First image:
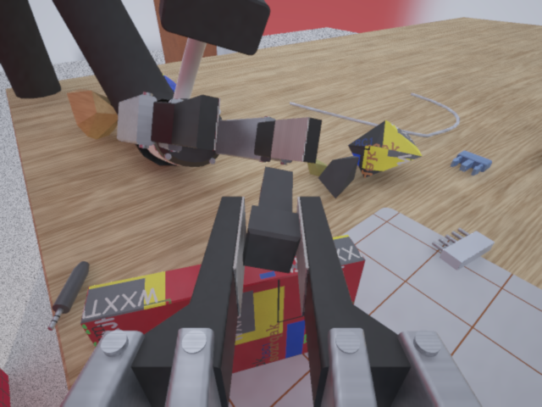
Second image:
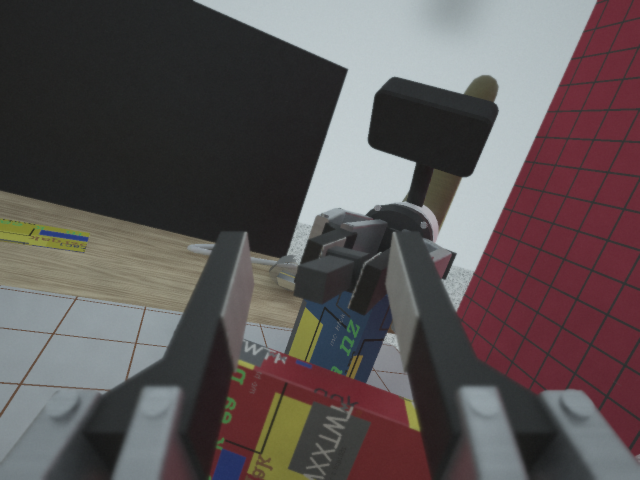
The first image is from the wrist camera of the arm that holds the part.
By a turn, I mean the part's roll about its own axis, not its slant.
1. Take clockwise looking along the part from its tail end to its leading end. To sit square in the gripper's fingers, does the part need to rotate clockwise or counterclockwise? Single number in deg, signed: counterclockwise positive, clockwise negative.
10

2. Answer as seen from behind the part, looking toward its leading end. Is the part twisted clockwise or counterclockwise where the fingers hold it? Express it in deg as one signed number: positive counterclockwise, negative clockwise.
-10

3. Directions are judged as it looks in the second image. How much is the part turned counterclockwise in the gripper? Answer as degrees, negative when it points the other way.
10
